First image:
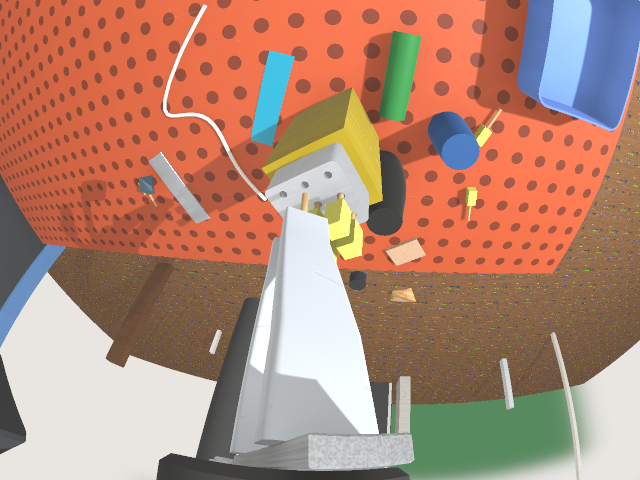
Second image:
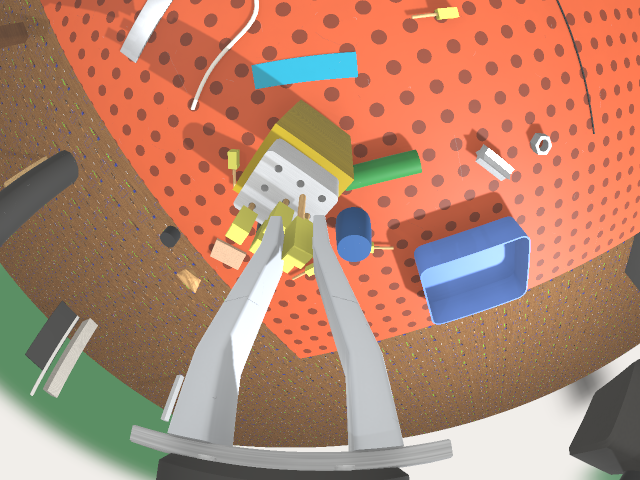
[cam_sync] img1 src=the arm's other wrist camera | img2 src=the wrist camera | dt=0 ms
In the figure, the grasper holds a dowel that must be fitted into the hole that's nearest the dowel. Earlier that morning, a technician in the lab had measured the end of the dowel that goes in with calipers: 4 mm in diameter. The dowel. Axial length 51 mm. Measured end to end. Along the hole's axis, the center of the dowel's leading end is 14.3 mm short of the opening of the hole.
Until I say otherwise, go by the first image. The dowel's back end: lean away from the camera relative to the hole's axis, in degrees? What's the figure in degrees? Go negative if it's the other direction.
-3.3
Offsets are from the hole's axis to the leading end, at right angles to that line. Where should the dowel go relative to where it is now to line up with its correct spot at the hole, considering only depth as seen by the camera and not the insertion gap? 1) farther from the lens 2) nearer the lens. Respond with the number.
1
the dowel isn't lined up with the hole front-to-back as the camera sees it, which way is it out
forward, toward the camera
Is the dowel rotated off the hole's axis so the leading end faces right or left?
Left
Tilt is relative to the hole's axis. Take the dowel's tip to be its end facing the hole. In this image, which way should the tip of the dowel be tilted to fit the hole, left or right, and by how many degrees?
Right, 7.4 degrees
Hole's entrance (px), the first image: x=304, y=184
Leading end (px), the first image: x=305, y=195
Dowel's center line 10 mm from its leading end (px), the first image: x=304, y=204
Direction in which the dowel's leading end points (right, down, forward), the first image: [-0.01, -0.68, 0.74]
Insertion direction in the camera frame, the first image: [0.13, -0.68, 0.72]
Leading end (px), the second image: x=302, y=196
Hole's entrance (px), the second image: x=300, y=183
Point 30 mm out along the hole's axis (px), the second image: x=293, y=206
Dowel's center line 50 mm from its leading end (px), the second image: x=297, y=257
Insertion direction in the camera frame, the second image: [0.06, -0.58, 0.81]
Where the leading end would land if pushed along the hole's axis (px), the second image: x=305, y=186
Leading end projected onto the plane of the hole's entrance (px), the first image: x=309, y=182
